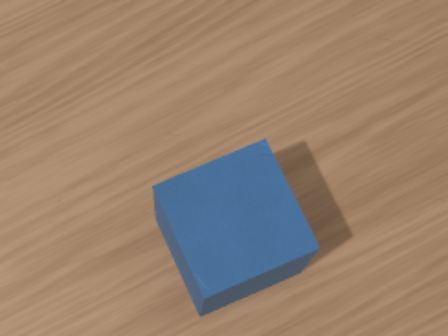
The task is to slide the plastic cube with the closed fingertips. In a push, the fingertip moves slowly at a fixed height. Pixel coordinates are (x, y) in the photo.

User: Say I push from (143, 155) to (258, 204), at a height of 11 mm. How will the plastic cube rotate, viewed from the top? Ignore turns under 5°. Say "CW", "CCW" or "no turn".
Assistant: CW

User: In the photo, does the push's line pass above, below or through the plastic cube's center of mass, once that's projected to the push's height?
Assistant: Above it

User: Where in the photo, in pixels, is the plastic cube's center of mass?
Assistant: (231, 232)

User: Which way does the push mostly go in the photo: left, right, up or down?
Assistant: right
